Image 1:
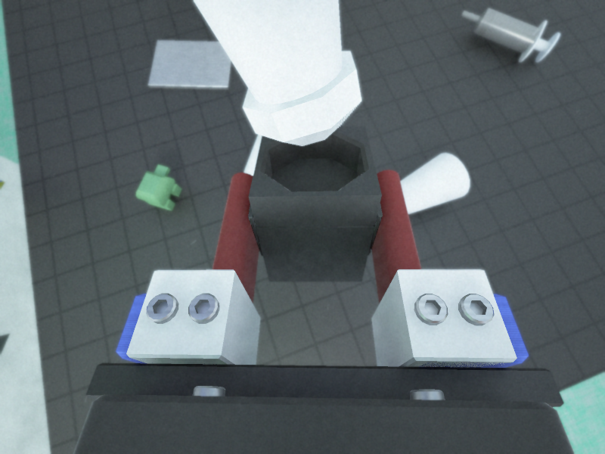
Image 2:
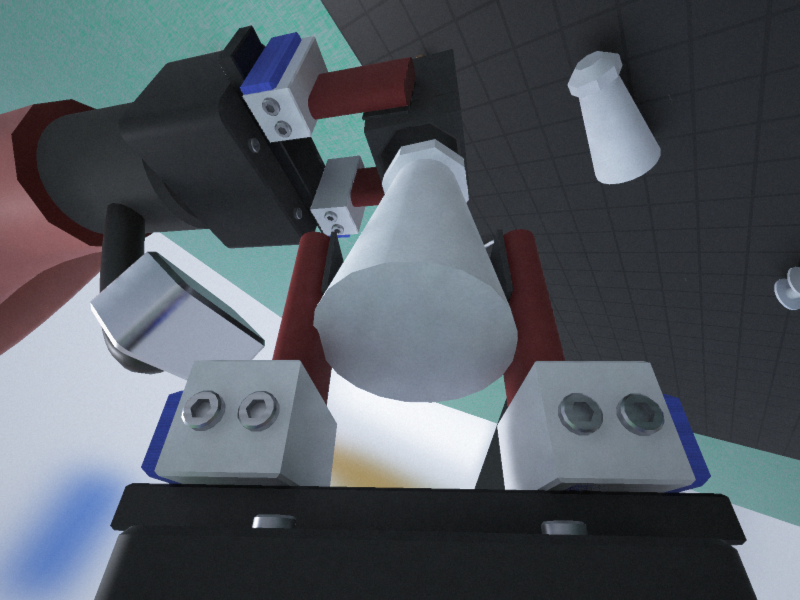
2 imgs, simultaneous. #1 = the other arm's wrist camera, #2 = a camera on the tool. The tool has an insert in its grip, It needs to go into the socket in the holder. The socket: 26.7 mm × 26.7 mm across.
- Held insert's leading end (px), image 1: (312,128)
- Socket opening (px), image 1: (314,156)
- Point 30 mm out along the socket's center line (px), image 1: (313,28)
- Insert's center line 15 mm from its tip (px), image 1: (294,69)
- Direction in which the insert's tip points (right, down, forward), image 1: [0.31, 0.63, 0.71]
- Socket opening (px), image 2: (420,162)
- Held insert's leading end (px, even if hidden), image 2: (426,174)
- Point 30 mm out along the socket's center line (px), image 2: (422,224)
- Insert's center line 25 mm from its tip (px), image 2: (424,210)
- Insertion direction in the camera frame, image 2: [0.01, -0.84, 0.54]
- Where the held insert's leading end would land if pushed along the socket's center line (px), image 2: (426,160)
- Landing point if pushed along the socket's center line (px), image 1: (313,152)

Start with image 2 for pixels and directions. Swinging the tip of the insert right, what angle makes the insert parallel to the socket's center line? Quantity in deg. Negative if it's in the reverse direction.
-3

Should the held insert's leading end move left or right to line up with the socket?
Left

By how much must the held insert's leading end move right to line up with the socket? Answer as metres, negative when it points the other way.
-0.0021

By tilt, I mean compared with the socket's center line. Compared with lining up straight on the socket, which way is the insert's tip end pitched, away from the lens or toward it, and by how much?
Away from the lens, 16°

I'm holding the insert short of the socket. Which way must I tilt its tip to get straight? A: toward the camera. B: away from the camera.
A

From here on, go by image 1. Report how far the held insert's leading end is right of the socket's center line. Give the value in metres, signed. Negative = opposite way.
-0.0003
